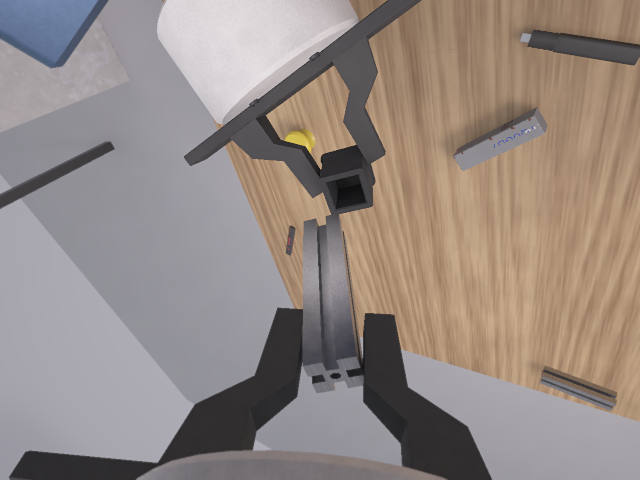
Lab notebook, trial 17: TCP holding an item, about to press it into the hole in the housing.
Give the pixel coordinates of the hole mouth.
[346, 193]
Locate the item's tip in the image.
[325, 231]
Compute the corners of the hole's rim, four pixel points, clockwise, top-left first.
[326, 183], [357, 175], [366, 202], [335, 209]
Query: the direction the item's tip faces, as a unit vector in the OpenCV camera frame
[-0.03, -0.63, 0.78]
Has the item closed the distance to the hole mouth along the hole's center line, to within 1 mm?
no
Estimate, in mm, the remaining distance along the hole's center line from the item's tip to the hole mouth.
27 mm
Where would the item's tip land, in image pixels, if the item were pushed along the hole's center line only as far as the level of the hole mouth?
[330, 197]
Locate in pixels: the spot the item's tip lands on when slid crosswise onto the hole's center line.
[343, 226]
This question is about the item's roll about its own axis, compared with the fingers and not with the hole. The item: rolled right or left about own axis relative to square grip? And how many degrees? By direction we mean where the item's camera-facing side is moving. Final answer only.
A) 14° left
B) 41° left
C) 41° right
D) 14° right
A
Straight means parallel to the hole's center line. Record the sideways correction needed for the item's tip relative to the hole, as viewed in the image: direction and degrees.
Right, 8°
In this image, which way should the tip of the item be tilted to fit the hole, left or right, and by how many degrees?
Right, 8 degrees
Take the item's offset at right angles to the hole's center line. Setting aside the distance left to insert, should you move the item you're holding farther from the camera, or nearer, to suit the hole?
Nearer
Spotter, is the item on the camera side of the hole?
No
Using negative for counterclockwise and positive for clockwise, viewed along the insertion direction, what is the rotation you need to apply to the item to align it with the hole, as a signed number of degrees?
-4°
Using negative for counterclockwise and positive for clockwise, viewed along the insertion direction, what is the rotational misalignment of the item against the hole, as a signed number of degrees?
+4°
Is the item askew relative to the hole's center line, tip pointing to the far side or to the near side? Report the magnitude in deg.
0°
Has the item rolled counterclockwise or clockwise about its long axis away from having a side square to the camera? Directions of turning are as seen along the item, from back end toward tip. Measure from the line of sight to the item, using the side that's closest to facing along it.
counterclockwise
